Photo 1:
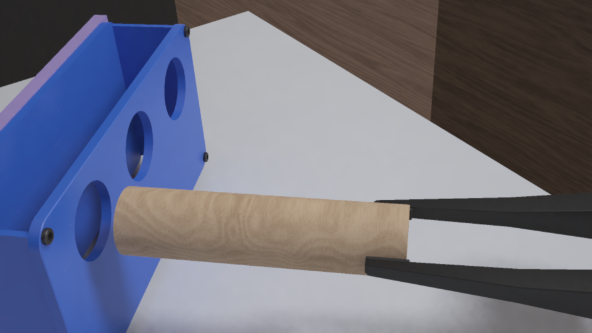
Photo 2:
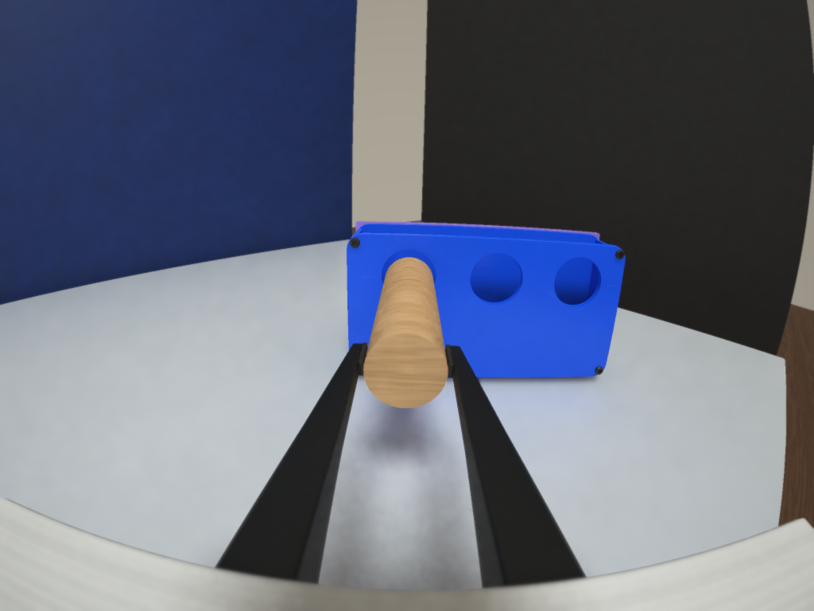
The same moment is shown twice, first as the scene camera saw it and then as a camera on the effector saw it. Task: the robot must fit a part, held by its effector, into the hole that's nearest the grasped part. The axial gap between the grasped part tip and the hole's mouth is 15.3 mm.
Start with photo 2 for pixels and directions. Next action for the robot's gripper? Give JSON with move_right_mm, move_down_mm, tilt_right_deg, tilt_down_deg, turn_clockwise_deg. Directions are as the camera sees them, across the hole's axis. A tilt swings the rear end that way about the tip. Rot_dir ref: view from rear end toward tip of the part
{"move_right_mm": -0.4, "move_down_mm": 1.3, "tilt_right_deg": 0, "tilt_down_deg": 0, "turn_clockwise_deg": 0}
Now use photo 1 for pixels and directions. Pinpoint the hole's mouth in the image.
(94, 220)
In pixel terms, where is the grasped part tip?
(127, 220)
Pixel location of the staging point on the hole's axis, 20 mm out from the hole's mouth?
(138, 224)
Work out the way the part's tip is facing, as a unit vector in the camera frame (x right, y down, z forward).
[-0.98, -0.06, 0.17]
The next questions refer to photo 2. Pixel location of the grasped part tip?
(409, 280)
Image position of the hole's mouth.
(408, 276)
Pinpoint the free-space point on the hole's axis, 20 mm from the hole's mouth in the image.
(408, 285)
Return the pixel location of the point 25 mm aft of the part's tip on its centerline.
(408, 293)
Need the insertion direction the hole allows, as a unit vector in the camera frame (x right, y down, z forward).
[0.01, -0.32, 0.95]
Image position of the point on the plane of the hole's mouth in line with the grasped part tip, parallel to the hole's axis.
(409, 274)
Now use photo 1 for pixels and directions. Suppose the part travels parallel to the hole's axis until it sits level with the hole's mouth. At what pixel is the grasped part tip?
(93, 217)
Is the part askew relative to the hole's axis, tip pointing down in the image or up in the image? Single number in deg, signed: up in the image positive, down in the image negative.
0
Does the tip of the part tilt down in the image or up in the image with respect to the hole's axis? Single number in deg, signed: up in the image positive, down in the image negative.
0
